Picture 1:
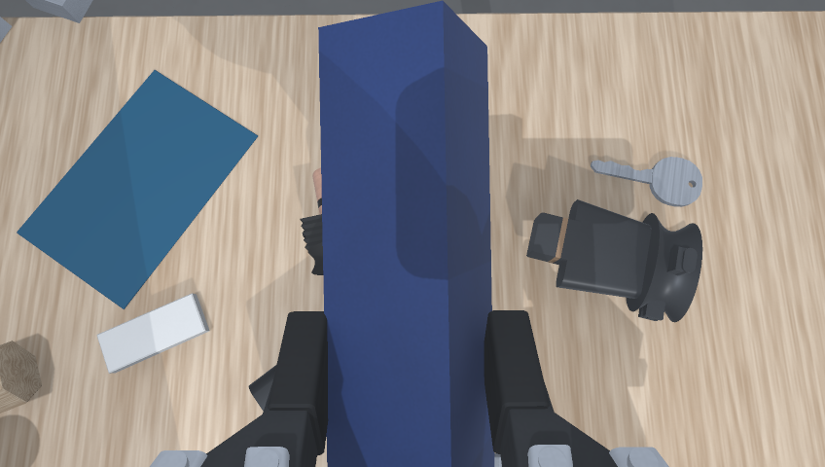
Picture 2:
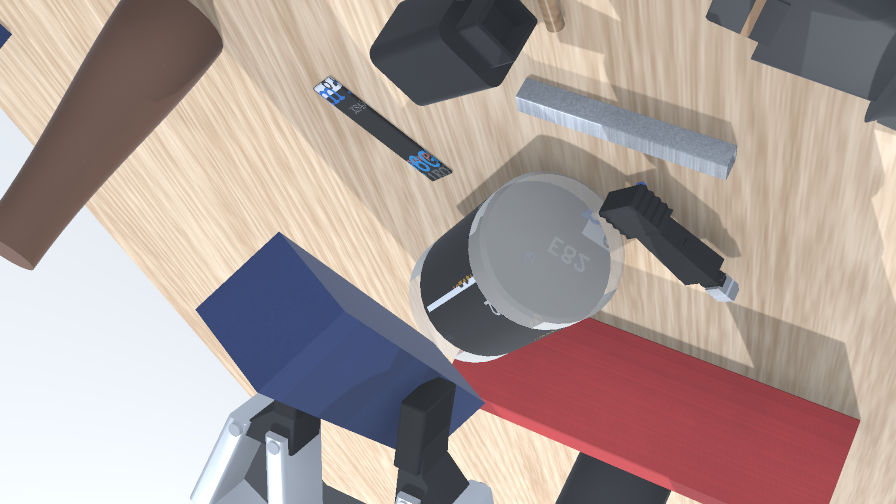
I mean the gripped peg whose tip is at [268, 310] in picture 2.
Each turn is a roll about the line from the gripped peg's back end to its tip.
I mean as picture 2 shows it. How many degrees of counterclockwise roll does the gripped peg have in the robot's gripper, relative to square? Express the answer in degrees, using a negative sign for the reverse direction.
-26
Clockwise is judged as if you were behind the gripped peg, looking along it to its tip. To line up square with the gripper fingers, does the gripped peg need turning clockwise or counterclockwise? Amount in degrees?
26 degrees clockwise
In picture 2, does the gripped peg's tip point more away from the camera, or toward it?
Toward
